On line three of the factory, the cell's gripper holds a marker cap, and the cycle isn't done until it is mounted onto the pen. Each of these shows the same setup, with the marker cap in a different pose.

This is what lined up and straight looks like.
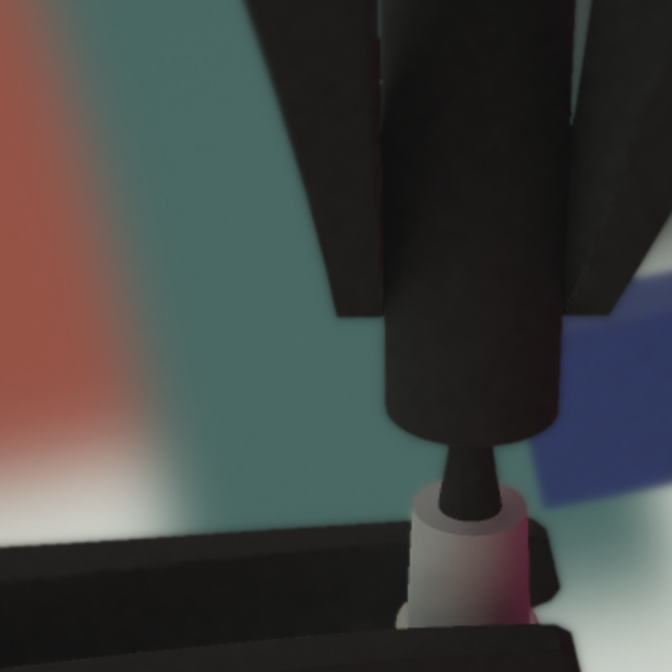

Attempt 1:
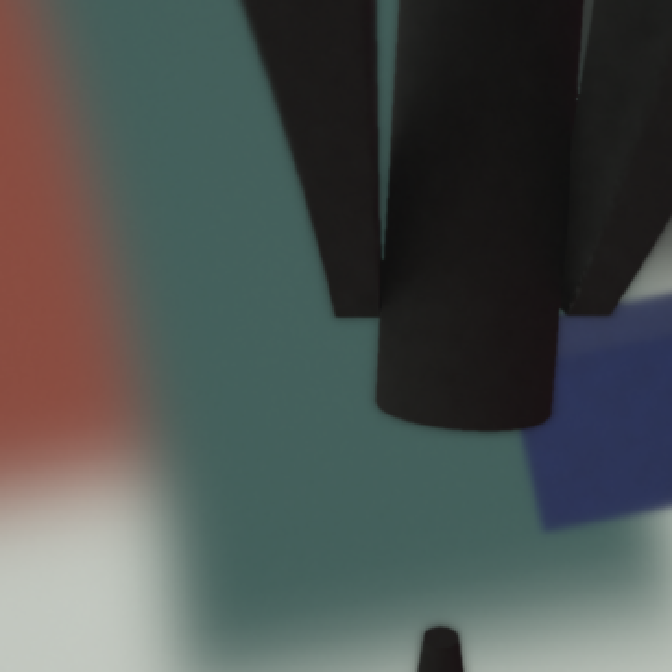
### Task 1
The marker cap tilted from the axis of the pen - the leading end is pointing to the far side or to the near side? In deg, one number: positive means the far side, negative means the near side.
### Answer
-11
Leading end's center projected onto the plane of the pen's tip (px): (460,636)
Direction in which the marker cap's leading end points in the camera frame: [-0.06, 0.99, 0.12]
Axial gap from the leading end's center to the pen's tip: 24.2 mm

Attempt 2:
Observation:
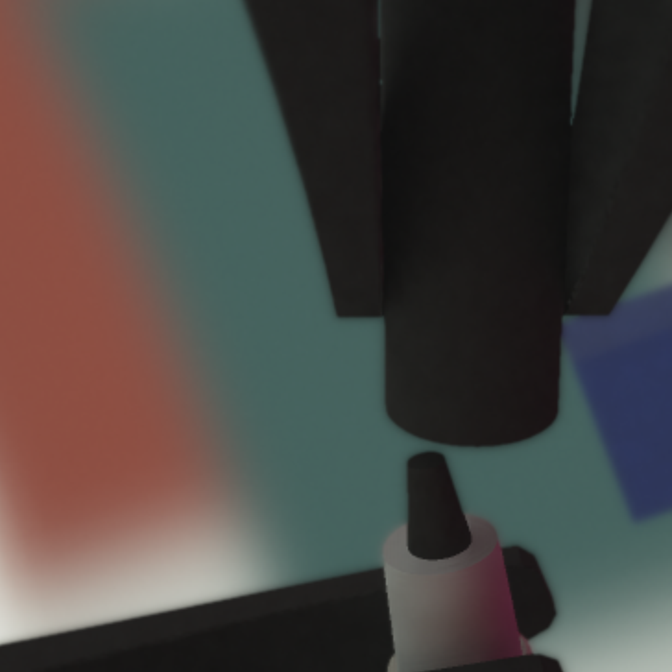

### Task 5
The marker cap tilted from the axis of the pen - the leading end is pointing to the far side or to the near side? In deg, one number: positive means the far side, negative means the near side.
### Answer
+2
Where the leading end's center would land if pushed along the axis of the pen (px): (475,438)
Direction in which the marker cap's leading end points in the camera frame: [0.01, 0.95, 0.32]
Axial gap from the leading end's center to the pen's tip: 3.0 mm

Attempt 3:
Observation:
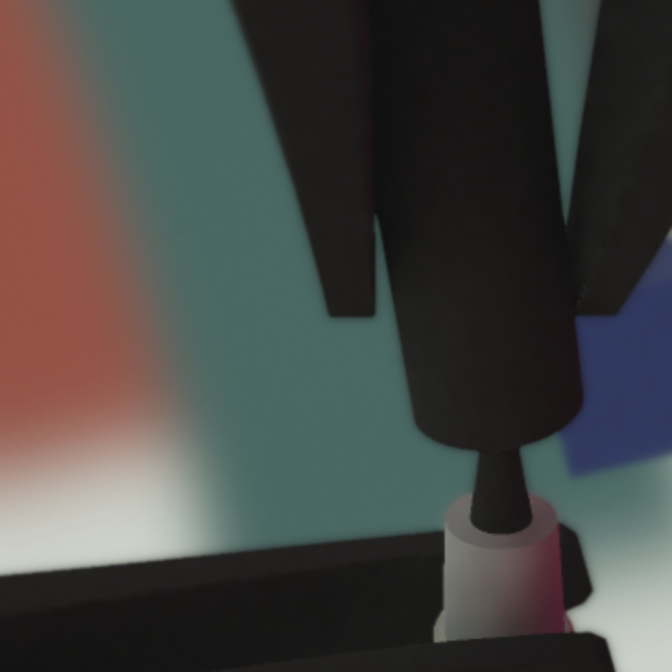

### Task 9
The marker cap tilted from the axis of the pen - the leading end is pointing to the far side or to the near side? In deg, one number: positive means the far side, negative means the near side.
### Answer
+3
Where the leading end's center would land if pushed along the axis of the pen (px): (499,440)
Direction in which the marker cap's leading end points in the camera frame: [0.16, 0.91, 0.38]
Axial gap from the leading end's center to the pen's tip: 3.7 mm

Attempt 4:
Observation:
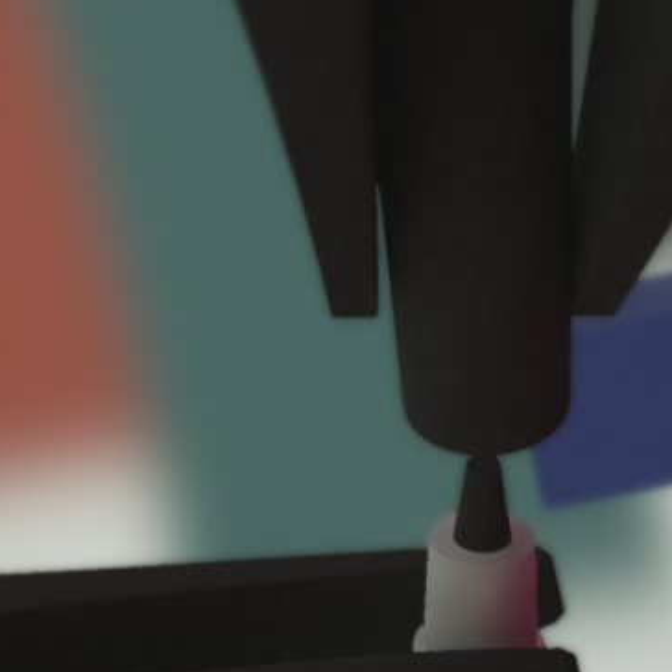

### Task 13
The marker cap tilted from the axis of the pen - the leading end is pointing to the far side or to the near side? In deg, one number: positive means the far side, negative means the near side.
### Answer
+17
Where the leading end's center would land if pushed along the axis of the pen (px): (484,481)
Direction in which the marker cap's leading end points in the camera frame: [0.09, 0.82, 0.57]
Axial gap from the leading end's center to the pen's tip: 8.9 mm

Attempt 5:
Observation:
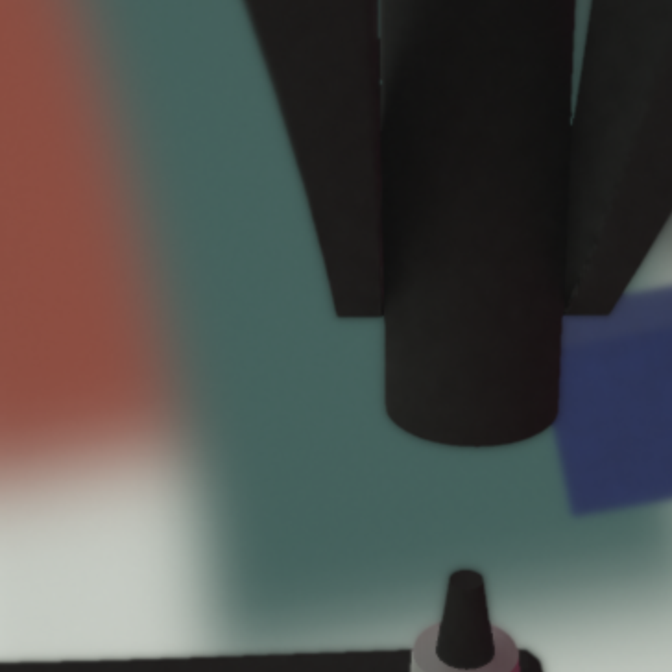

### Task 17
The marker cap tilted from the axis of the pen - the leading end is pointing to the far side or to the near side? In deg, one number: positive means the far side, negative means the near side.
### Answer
0
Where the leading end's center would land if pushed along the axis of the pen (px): (468,593)
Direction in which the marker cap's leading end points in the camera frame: [0.01, 0.95, 0.32]
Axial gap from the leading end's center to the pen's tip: 20.1 mm

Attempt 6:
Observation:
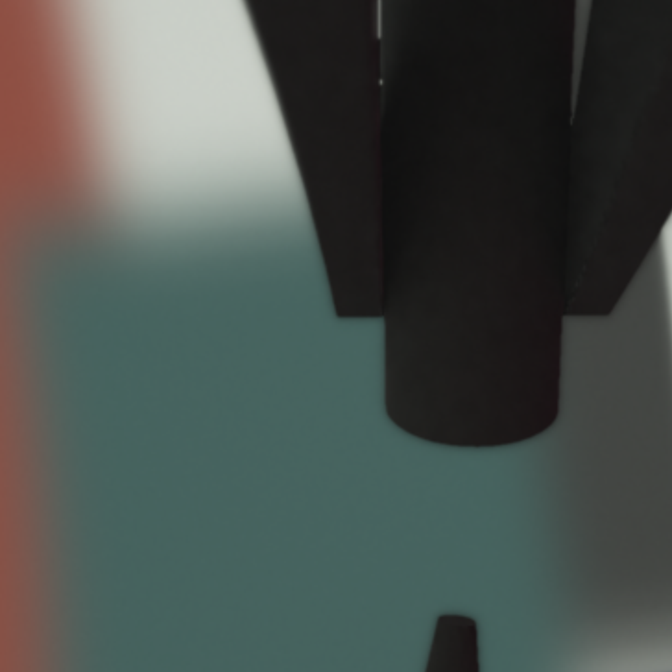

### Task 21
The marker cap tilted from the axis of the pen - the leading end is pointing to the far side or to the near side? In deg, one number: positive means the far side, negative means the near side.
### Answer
+20
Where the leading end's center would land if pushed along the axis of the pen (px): (453,611)
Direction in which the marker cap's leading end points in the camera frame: [0.01, 0.95, 0.32]
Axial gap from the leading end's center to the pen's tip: 18.8 mm
